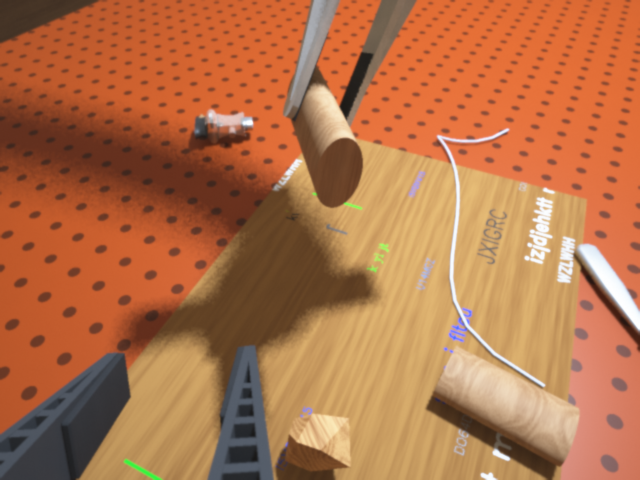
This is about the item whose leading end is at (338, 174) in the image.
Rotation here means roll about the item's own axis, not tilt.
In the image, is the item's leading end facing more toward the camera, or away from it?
Toward
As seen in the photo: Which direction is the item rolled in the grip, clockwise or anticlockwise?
Anticlockwise
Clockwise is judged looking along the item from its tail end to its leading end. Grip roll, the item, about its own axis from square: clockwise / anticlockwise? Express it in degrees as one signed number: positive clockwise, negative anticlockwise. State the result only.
21
